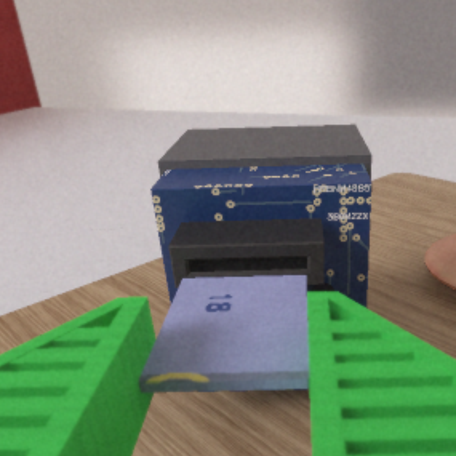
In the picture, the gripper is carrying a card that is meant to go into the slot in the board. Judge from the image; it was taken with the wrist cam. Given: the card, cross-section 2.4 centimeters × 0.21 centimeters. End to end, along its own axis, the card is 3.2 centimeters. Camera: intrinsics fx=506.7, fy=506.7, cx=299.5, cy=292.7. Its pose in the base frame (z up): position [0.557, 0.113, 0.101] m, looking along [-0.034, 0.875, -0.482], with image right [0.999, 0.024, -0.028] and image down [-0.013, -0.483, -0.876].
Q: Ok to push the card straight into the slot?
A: Yes. It's lined up and straight, so slide it straight in.
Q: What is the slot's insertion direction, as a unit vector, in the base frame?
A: [-0.03, 1.00, 0.00]
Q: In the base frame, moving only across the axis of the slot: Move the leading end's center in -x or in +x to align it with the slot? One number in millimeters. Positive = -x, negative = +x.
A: 0
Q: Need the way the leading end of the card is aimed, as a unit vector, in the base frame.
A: [-0.03, 1.00, 0.00]
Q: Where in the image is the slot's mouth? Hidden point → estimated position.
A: (247, 266)
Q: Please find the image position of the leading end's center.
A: (244, 280)
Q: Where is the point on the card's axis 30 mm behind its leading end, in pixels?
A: (225, 377)
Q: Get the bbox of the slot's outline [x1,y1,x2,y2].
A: [187, 258, 307, 273]
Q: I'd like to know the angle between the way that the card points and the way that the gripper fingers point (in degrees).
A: 0.1°
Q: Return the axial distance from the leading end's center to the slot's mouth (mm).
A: 7 mm
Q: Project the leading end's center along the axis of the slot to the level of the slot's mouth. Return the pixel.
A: (247, 265)
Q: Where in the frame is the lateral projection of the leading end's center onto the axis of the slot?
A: (244, 281)
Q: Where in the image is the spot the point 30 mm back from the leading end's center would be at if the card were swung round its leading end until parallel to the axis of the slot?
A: (226, 377)
